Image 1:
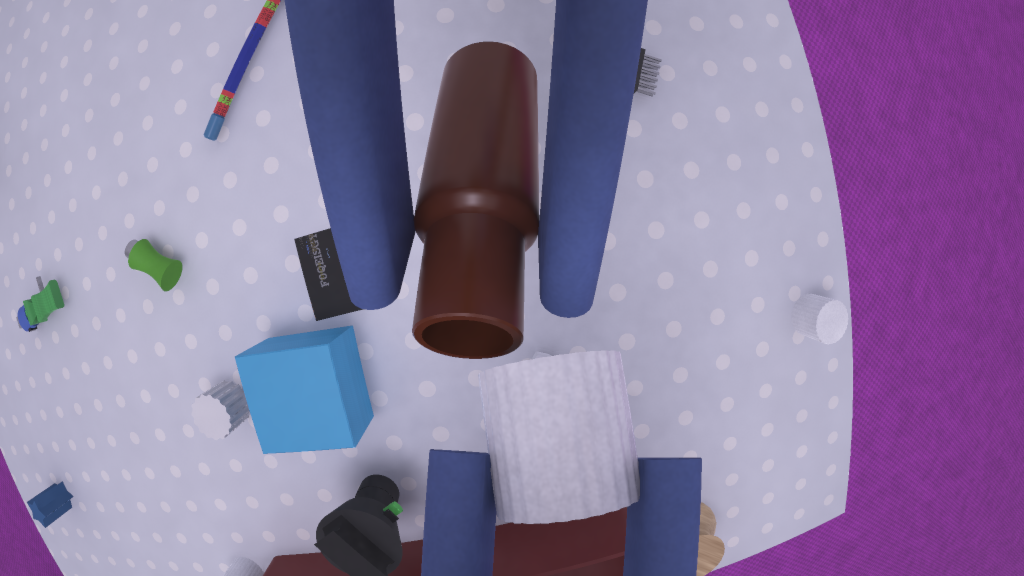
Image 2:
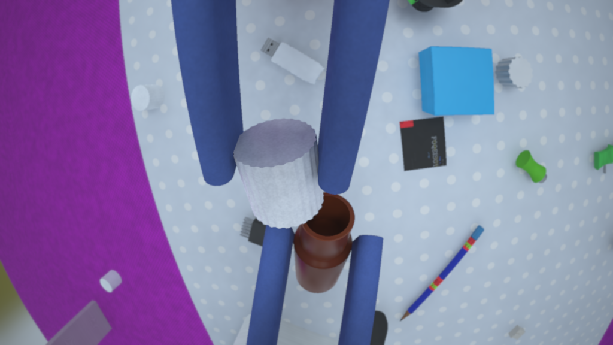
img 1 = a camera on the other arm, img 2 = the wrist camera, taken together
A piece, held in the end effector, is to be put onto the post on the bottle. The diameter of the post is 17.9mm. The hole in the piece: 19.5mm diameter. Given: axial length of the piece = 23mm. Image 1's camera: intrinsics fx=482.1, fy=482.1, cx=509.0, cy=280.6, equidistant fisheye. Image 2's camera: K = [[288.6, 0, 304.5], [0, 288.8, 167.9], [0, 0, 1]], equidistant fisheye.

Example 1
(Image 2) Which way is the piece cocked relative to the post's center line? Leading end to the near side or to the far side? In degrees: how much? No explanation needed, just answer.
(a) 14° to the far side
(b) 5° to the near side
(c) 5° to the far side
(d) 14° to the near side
d

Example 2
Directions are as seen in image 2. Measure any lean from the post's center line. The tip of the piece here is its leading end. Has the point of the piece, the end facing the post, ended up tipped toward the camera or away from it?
Toward the camera

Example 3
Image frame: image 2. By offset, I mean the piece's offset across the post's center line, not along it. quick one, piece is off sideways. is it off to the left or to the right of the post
to the left

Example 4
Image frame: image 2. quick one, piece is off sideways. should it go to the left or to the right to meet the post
to the right

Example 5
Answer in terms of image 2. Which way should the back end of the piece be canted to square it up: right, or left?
It should be canted right.

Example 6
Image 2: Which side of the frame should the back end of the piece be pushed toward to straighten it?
Right

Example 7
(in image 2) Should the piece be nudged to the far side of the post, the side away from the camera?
No
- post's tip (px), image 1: (467, 339)
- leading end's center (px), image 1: (549, 365)
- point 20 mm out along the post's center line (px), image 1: (459, 464)
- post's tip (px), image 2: (327, 215)
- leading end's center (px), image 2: (287, 200)
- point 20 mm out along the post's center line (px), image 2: (333, 180)
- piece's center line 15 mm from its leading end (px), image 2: (278, 163)
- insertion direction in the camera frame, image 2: [-0.01, 0.59, 0.80]
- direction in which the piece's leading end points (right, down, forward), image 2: [0.12, 0.77, 0.63]
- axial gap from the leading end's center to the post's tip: 3.3 mm
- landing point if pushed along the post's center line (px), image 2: (287, 205)
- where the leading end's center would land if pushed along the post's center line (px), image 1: (549, 346)

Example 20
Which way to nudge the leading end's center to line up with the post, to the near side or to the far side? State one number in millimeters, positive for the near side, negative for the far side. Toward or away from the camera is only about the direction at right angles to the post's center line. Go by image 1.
+1.8
